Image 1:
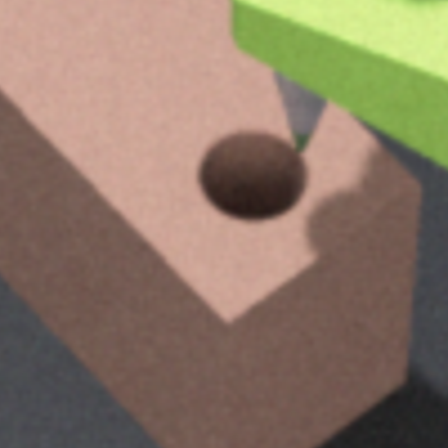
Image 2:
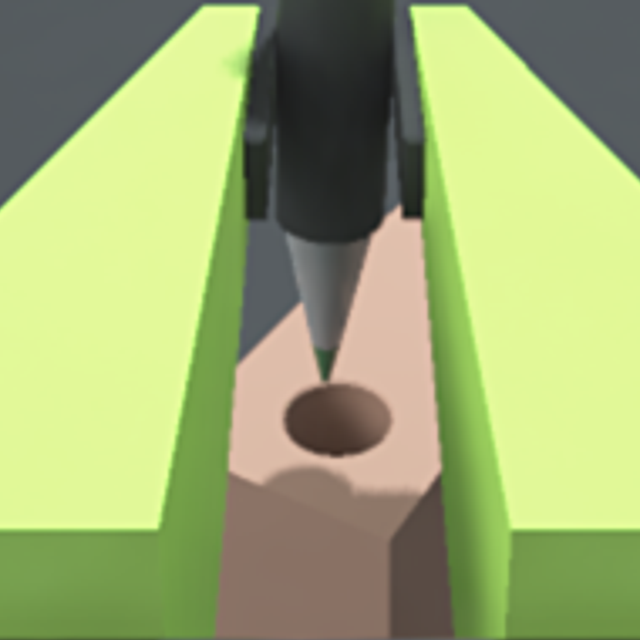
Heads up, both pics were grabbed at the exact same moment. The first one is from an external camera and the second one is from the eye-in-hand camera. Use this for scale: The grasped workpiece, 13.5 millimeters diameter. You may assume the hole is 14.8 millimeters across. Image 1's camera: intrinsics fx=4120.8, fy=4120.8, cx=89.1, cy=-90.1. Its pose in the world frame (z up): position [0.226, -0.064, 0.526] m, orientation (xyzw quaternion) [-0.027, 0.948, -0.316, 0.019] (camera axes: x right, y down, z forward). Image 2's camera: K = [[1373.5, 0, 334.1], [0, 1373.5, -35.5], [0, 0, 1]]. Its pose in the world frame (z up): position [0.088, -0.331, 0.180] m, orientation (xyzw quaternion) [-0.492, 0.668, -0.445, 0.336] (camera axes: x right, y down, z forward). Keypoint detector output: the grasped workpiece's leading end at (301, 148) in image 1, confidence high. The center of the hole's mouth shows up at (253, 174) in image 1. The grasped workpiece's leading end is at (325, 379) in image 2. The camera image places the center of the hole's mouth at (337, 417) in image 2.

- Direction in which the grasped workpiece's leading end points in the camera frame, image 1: [0.00, 0.63, 0.78]
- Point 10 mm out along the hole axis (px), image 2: (336, 356)
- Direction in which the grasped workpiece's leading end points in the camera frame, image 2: [-0.03, 0.93, 0.38]
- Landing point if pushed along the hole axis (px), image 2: (326, 454)
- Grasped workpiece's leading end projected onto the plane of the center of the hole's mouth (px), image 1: (299, 197)

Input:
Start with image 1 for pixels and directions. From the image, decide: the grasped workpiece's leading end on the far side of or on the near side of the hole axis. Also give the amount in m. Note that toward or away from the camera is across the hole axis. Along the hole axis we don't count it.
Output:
Near side, 0.0036 m

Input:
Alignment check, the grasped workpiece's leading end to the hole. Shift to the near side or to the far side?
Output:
Far side

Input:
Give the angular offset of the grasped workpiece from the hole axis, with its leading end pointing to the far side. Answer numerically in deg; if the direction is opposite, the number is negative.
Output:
-2

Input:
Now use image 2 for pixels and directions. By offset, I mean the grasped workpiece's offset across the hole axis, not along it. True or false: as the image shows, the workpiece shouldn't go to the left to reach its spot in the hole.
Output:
True

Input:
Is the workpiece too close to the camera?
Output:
Yes.

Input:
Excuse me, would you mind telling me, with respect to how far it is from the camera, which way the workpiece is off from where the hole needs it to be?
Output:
Too near the camera
